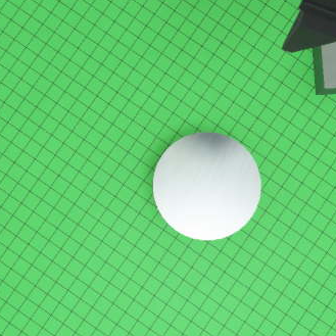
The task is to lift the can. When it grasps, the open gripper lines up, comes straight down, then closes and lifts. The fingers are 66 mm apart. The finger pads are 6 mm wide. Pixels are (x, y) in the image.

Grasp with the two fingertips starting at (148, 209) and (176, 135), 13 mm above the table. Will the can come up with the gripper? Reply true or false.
false
